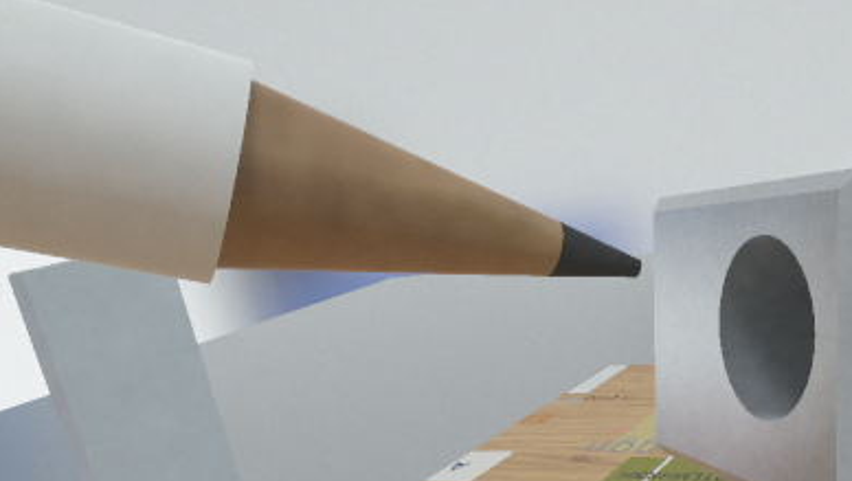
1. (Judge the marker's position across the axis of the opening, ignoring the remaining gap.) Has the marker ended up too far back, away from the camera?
Yes
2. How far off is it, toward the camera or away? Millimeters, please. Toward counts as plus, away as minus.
-0.8 mm
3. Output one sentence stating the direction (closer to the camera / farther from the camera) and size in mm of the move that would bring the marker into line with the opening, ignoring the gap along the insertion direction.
Move it 0.8 mm closer to the camera.
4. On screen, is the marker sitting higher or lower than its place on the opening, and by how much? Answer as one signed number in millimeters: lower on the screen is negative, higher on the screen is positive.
+5.0 mm
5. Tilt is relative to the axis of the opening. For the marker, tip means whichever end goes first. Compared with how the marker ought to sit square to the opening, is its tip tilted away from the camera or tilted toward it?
Away from the camera
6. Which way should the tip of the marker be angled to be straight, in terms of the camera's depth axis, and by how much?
Toward the camera, 4°
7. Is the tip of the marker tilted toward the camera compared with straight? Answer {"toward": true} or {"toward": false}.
{"toward": false}
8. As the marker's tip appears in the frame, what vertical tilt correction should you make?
Tip tilted up
